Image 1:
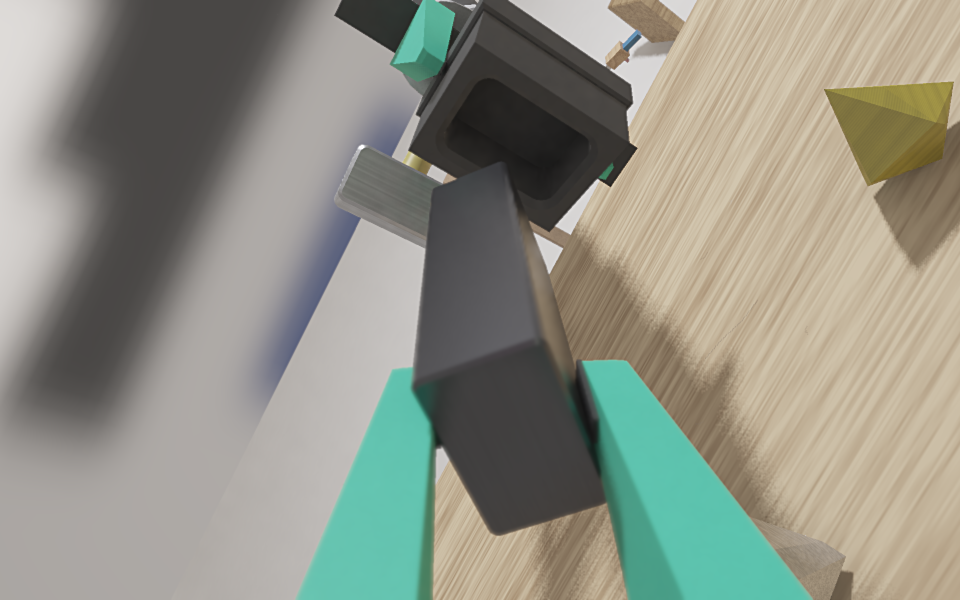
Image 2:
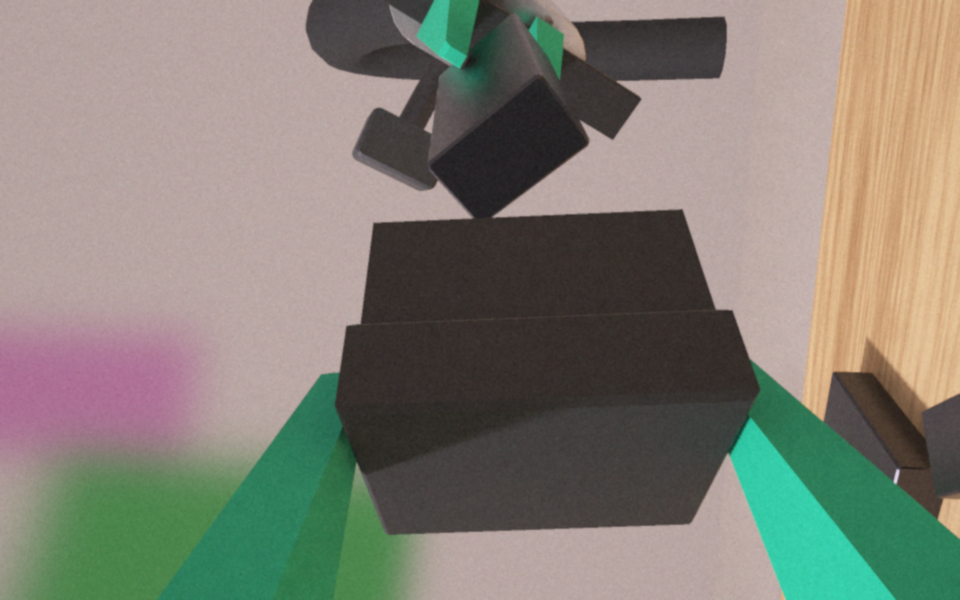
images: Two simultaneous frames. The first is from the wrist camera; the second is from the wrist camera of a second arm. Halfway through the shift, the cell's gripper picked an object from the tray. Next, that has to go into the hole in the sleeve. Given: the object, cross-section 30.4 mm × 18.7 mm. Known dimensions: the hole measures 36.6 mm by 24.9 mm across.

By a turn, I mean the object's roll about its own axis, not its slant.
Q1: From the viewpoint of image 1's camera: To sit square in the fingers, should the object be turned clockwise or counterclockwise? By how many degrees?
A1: Clockwise, 21°

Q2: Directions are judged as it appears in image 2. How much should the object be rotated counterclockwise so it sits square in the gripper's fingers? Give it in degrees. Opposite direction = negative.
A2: 21

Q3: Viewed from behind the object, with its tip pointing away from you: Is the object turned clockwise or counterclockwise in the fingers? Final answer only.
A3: Counterclockwise

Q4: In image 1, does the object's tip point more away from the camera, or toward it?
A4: Away

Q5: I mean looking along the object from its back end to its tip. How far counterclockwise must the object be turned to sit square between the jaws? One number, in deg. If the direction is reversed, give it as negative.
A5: -21
